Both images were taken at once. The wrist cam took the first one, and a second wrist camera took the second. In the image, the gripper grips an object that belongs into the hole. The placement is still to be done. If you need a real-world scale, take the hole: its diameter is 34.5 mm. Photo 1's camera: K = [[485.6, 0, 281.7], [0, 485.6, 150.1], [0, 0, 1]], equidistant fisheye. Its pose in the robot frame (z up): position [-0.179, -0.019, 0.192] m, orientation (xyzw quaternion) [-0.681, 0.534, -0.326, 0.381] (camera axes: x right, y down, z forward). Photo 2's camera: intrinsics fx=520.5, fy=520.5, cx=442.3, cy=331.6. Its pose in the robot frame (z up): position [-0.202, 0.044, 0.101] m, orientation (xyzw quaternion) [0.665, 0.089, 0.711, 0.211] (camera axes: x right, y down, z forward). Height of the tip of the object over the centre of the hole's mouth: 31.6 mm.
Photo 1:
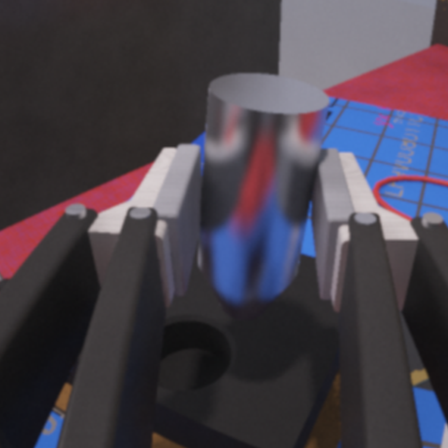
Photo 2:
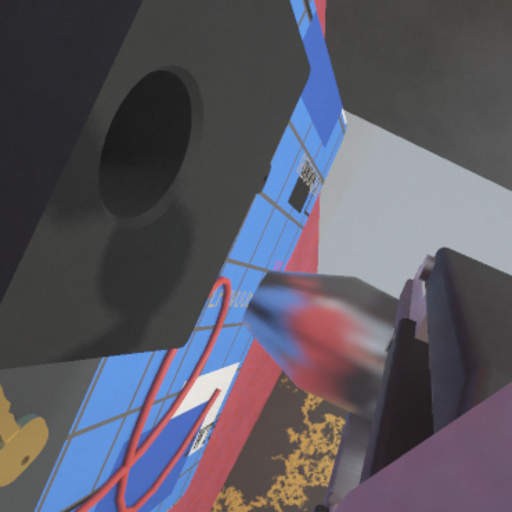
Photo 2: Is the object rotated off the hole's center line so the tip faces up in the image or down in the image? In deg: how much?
3° up
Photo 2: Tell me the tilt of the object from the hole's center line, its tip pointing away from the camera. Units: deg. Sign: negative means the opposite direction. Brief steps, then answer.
If it were straight, the object would be seen about 76° from end-on
It's seen about 83° from end-on
Its back end leans 83 - 76 = 7° away from the camera, so its tip points toward the camera
=> -7
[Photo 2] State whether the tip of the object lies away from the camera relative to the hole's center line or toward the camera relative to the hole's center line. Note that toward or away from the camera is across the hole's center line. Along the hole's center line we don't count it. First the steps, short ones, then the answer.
Photo 2: tip at (256, 296), hole at (157, 151)
Photo 1: tip at (242, 304), hole at (186, 350)
Let g be the gap along the axis, d the offset away from photo 2's camera, and s the offset downward in photo 2
s ≈ 21.7 mm
In photo 2 it looks 30.1 mm out along the axis: 0.89 g + 0.45 d - 0.04 s = 30.1
In photo 1 it looks 21.0 mm across the axis (right is positive): 0.6 d + 0.8 s = 21.0
Solving: g = 31.7 mm, d = 6.1 mm
=> Away
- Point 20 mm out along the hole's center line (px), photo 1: (181, 318)
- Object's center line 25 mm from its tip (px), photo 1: (250, 245)
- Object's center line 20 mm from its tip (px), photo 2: (331, 333)
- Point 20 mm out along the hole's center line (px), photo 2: (240, 189)
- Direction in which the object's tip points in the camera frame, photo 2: [-0.87, -0.45, -0.22]
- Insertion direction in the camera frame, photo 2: [-0.91, -0.41, -0.10]
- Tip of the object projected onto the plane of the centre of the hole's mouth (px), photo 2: (131, 242)
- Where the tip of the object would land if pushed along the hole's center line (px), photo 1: (244, 359)
